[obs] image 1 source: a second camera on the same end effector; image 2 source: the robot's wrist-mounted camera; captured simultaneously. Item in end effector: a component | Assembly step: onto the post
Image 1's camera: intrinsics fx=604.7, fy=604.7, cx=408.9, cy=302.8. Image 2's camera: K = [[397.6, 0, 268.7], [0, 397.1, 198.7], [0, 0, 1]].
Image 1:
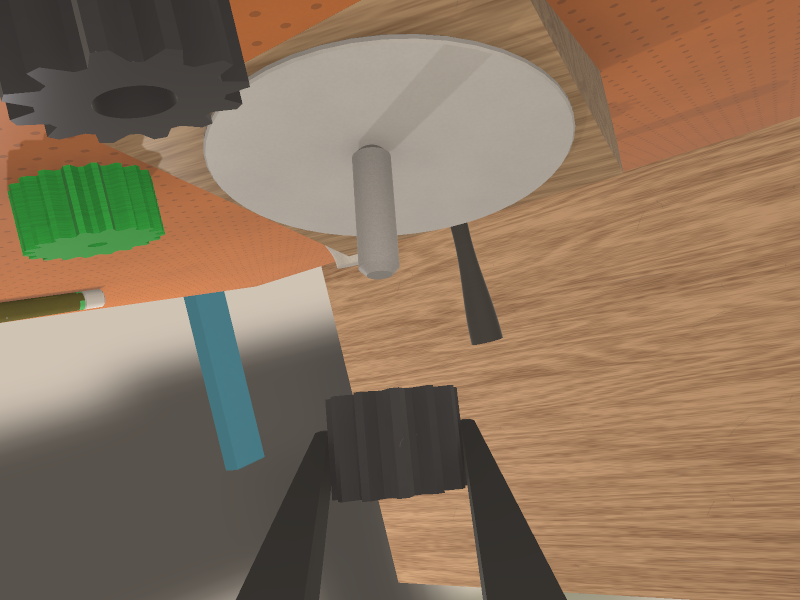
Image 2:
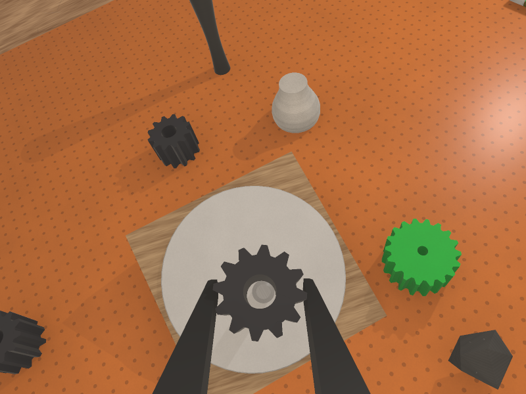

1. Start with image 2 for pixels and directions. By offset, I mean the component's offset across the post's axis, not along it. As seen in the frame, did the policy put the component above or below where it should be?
Below

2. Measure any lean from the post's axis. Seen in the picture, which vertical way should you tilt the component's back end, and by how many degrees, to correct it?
Down, 3.7°

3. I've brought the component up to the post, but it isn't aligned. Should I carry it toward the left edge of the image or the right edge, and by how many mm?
The right edge, 1 mm

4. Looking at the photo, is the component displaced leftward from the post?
Yes
